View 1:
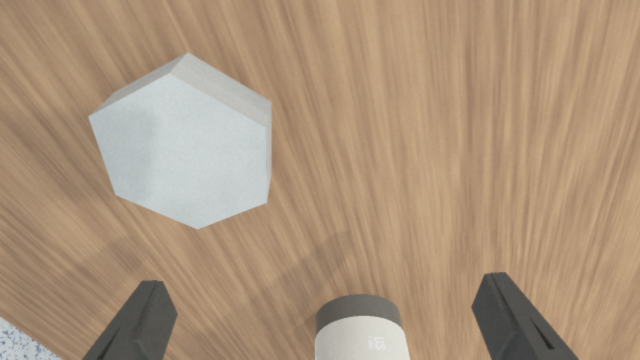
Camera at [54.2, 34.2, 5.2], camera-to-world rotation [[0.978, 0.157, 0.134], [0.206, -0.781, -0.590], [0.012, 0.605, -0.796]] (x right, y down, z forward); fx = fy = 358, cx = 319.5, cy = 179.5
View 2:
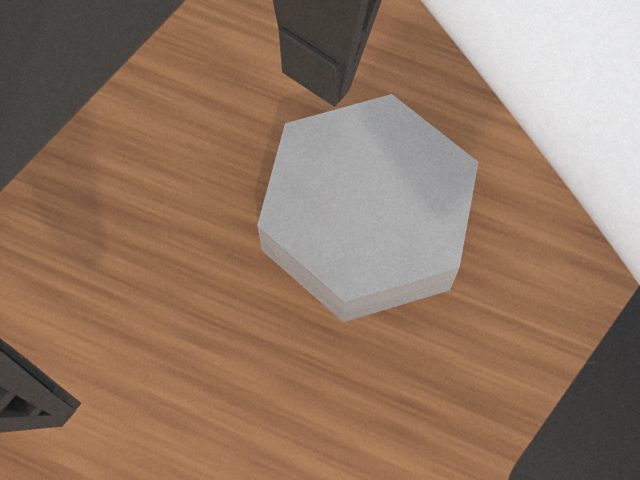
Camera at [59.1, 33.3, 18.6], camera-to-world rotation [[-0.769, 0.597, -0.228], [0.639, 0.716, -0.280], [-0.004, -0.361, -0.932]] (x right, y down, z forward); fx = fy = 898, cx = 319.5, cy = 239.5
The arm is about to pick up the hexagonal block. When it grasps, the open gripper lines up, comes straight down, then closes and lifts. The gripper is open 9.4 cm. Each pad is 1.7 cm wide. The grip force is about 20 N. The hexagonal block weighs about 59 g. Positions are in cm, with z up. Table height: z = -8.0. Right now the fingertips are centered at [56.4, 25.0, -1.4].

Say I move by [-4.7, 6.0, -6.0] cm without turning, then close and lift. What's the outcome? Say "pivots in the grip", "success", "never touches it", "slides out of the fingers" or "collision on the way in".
never touches it

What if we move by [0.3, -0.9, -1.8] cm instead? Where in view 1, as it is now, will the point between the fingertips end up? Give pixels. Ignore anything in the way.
[324, 266]

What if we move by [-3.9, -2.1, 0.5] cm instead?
[191, 331]

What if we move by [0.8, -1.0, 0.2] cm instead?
[341, 321]

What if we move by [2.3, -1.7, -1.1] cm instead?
[374, 304]
